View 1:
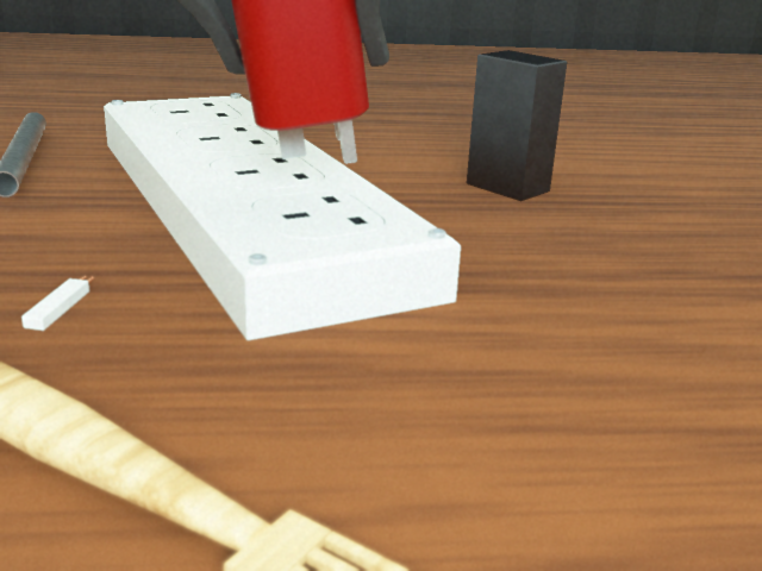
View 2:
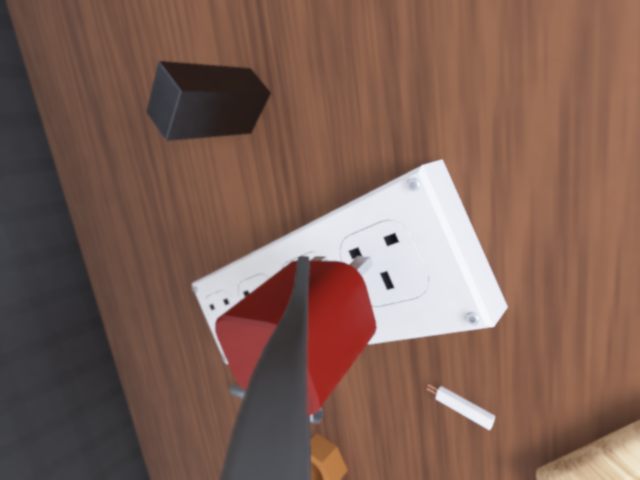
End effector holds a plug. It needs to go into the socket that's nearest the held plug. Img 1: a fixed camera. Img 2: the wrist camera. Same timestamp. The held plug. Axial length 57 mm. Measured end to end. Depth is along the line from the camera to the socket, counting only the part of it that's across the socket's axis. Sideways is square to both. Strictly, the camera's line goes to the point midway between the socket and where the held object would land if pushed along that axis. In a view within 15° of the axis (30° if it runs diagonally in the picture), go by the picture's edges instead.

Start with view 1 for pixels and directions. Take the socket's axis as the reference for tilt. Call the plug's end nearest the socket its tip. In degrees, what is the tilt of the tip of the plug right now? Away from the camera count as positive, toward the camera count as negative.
+5°
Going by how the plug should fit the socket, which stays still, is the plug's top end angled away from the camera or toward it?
The top end is angled 5 degrees toward the camera.
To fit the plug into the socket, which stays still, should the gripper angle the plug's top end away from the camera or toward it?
Angle the top end 5 degrees away from the camera.
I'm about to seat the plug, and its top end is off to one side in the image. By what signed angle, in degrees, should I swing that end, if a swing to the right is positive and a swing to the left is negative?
9°
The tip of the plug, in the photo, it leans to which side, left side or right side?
right
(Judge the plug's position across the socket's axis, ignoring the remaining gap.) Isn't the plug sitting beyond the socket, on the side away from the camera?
Yes
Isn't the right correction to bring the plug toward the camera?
Yes
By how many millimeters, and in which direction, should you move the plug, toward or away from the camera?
4.1 mm toward the camera
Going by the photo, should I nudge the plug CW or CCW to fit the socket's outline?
Nudge it 18° CCW.
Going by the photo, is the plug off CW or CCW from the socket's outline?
It's off 18° CW.
